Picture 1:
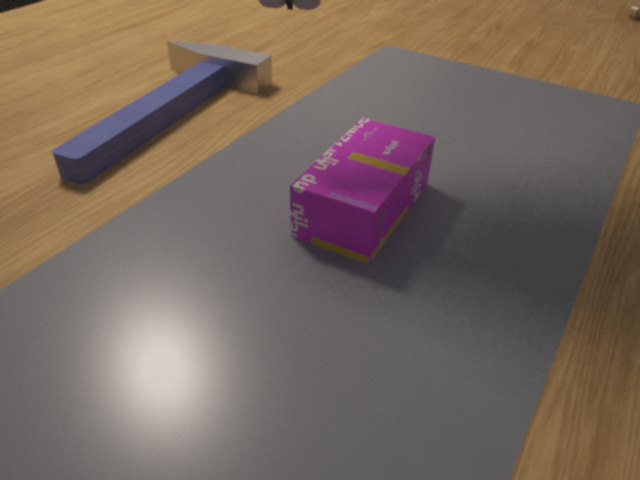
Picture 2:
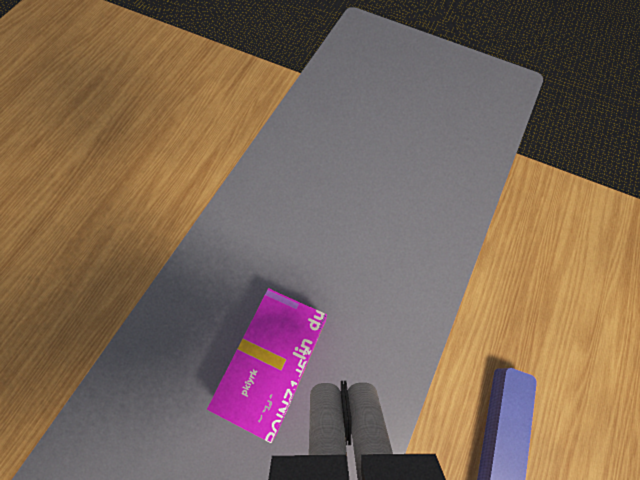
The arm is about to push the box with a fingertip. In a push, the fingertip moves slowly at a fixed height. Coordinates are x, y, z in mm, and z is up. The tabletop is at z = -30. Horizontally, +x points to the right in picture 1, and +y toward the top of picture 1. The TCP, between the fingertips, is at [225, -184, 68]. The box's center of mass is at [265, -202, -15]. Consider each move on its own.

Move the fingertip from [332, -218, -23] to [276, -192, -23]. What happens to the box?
It slides, and turns counterclockwise by about 45° (seen from above).

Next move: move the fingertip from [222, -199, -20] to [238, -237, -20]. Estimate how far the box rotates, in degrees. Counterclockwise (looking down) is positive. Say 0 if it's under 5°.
32

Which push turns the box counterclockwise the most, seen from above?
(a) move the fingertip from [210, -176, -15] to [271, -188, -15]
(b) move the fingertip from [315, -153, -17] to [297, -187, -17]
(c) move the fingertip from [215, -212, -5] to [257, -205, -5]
(c)
